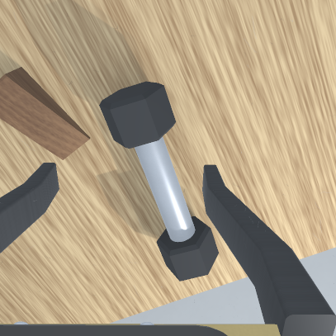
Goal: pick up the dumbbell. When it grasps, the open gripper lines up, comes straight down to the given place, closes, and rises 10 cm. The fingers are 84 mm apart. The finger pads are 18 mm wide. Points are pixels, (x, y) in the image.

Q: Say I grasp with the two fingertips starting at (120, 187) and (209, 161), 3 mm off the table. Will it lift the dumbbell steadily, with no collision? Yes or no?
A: Yes
